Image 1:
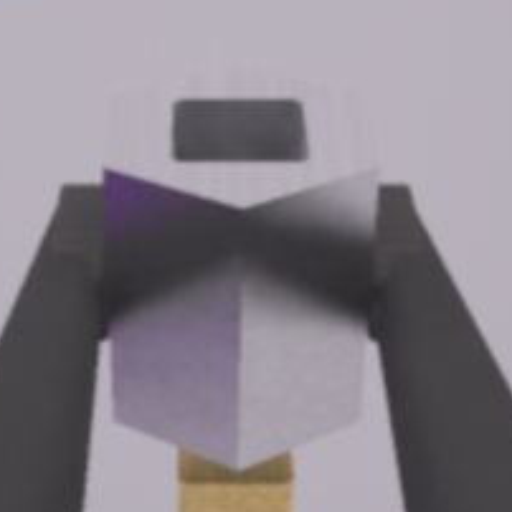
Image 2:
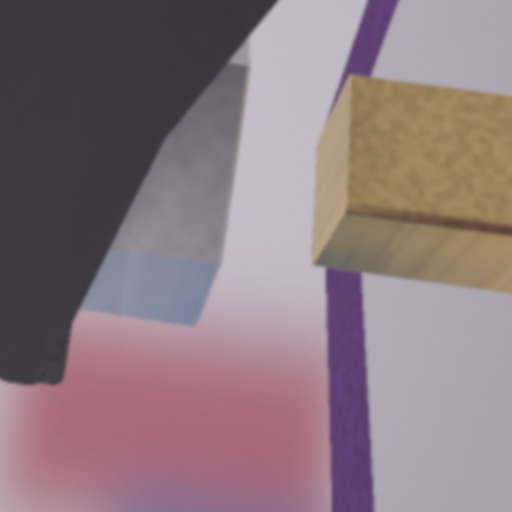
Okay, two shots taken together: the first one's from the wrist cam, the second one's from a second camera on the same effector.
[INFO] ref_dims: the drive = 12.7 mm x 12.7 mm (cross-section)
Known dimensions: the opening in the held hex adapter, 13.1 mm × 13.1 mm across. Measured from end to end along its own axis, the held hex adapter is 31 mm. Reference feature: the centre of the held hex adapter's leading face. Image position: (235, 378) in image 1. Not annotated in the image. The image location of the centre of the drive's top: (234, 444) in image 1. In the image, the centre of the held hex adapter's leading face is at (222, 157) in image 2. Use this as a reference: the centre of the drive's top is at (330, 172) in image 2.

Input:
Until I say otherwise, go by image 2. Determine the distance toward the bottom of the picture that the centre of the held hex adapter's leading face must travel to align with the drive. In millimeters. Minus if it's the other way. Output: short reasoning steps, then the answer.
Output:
Leading end at (222, 157), drive at (330, 172)
Gap along the axis ≈ 9.2 mm
Pushed straight on, it lands at (330, 172)
Its miss has a component of 0.0 px toward the bottom of the picture
Scale that way ≈ 11.79 px/mm
Offset = 0.0 / 11.79 = 0.0 mm
=> 0.0
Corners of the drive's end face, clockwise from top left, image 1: (178, 407), (288, 407), (294, 483), (176, 483)
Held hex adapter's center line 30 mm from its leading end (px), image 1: (238, 135)
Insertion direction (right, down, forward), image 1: [0.00, 0.87, 0.50]
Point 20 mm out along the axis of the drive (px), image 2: (96, 140)
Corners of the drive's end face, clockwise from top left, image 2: (351, 70), (346, 209), (310, 268), (316, 142)
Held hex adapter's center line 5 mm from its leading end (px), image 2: (163, 149)
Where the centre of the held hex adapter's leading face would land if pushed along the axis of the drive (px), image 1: (234, 444)
